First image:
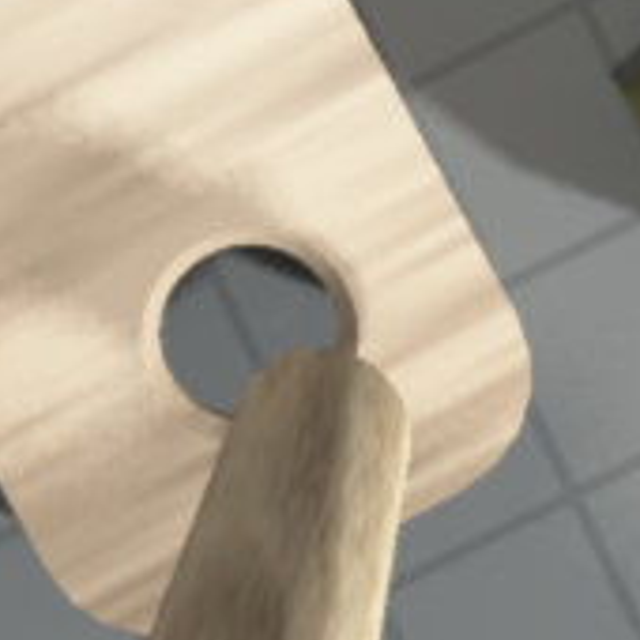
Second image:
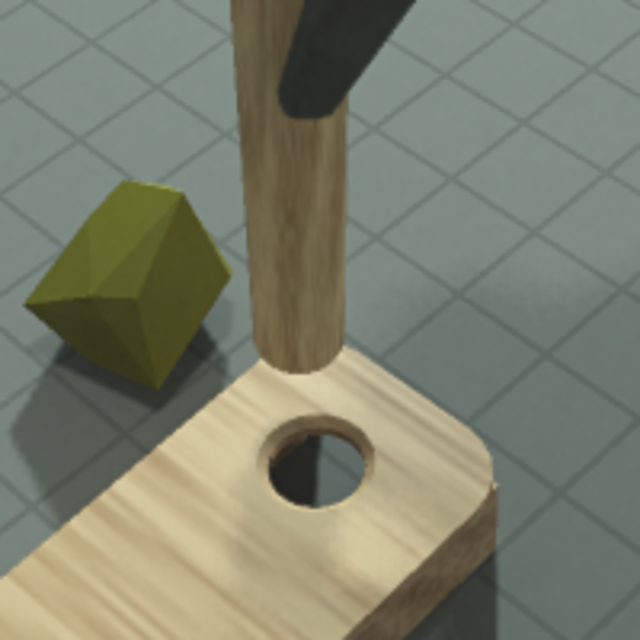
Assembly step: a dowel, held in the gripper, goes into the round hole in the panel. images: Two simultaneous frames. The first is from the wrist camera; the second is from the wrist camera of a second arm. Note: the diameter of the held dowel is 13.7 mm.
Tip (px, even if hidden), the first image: x=322, y=431
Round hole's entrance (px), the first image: x=250, y=337
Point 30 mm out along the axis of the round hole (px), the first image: x=276, y=444
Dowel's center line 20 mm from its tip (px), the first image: x=299, y=515
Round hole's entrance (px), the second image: x=315, y=461
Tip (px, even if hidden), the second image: x=299, y=338
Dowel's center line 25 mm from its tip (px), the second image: x=296, y=247
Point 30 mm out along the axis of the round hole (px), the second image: x=304, y=341
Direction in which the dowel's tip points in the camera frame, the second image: [0.02, 0.52, 0.85]
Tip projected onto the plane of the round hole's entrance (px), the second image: x=309, y=442
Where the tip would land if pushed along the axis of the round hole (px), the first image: x=294, y=339
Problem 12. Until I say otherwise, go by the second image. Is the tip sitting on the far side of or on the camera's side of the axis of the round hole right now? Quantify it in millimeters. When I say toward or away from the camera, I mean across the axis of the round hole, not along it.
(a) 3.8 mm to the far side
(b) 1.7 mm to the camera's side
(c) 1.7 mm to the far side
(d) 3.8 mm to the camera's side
a
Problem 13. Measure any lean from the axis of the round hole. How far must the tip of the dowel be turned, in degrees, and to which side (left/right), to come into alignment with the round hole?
2 degrees, right
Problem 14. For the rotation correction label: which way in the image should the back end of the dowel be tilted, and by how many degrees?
Left, 2°
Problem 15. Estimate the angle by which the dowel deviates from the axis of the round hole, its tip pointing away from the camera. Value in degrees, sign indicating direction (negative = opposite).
10
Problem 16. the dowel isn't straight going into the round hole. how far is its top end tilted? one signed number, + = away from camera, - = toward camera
-10°
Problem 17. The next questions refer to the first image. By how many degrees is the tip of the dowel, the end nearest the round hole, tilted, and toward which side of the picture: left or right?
9° to the right
